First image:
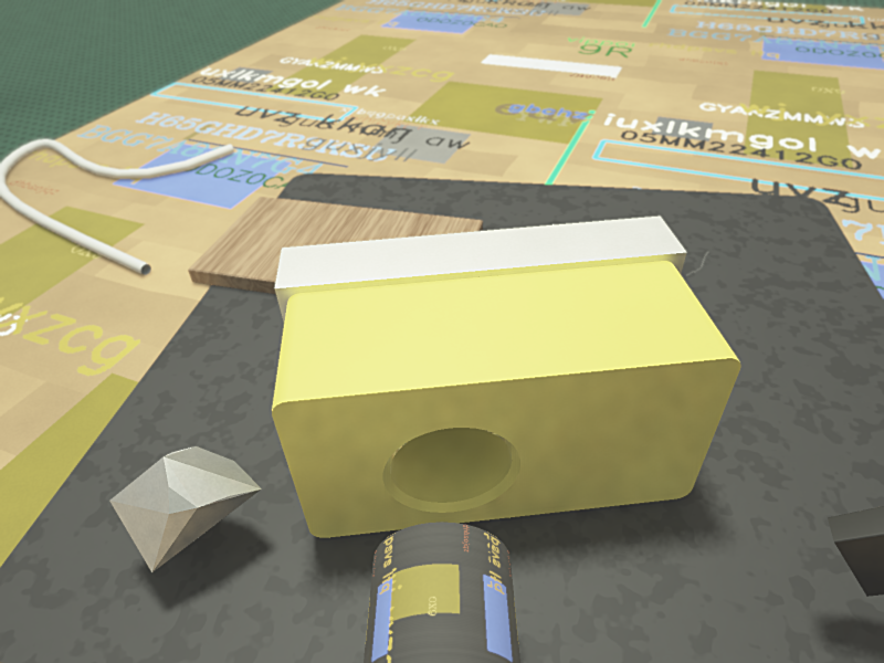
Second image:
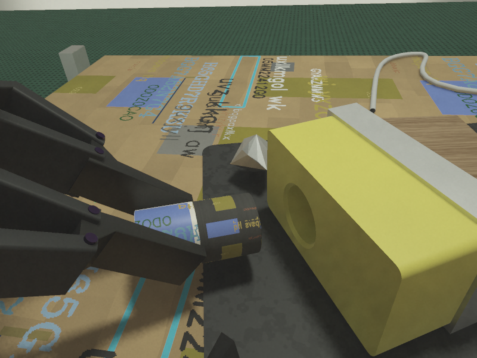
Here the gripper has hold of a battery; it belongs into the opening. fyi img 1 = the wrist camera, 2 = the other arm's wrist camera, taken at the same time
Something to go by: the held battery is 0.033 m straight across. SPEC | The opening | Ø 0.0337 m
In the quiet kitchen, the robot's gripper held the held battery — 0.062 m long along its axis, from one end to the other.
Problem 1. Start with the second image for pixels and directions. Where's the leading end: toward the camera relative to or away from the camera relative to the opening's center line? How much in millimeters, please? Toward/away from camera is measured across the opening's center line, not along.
4.1 mm away
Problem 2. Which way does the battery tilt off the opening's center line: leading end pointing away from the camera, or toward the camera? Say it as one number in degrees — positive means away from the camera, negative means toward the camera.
-2
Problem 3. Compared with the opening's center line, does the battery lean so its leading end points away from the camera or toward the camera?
toward
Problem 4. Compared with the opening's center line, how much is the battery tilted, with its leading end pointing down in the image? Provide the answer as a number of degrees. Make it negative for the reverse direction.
6
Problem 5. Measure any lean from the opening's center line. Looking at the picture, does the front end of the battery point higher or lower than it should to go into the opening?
lower
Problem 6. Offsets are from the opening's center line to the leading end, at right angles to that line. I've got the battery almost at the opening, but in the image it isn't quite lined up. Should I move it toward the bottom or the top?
bottom
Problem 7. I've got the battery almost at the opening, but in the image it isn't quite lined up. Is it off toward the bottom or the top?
top
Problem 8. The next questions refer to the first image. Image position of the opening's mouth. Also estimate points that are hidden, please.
(452, 473)
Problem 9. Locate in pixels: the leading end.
(441, 561)
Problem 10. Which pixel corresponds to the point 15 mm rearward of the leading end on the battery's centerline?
(441, 623)
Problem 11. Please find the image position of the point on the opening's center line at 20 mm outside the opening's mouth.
(461, 539)
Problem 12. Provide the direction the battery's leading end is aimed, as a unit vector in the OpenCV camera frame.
[0.00, -0.62, 0.79]
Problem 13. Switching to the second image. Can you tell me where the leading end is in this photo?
(253, 222)
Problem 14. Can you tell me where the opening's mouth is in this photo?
(298, 215)
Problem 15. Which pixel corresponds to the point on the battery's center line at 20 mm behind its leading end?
(217, 228)
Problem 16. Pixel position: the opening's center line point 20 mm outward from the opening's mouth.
(265, 225)
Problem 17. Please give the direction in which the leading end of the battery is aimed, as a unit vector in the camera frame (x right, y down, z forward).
[0.97, -0.14, 0.21]
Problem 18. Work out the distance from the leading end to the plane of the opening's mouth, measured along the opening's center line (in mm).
24.9
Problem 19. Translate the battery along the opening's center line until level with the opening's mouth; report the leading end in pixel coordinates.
(293, 210)
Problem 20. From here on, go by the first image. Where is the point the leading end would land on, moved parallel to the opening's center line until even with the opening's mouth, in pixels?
(432, 476)
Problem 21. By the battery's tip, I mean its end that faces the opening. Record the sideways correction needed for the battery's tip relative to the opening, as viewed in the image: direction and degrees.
Left, 6°
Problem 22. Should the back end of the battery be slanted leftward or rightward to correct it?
It should be slanted rightward.
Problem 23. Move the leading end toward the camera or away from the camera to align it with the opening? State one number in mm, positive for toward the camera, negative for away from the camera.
0.3
